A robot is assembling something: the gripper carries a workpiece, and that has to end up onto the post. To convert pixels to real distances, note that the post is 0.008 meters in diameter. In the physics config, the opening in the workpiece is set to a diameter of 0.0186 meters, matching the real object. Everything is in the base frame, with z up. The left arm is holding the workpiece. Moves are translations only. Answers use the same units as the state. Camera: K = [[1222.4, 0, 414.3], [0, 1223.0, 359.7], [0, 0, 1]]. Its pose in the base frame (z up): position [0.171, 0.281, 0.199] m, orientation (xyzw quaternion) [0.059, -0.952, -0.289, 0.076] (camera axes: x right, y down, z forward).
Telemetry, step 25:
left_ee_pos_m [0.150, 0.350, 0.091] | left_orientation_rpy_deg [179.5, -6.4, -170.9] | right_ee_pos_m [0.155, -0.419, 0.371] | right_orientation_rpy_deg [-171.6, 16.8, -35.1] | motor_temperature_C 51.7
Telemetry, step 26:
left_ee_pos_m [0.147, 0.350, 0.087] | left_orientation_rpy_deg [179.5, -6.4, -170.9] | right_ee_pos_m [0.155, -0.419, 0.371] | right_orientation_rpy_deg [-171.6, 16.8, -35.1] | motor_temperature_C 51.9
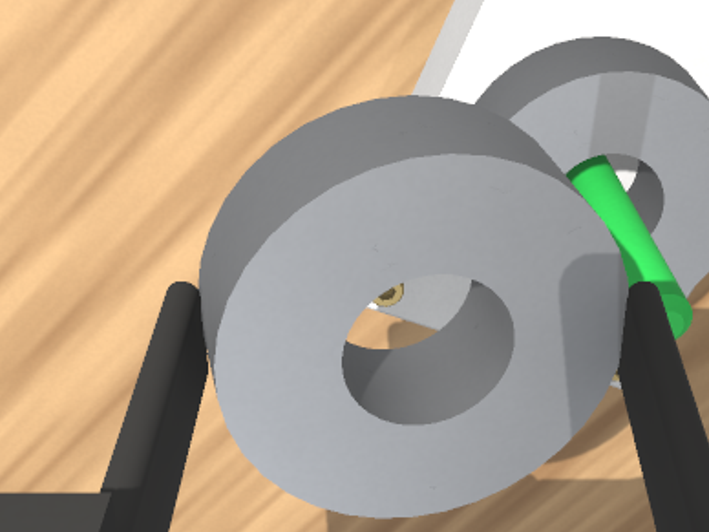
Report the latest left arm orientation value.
[179.5, -6.4, -170.9]
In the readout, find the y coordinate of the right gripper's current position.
-0.419
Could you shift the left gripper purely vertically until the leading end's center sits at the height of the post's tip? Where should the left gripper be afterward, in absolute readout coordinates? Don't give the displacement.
[0.147, 0.350, 0.074]
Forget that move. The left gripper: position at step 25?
[0.150, 0.350, 0.091]
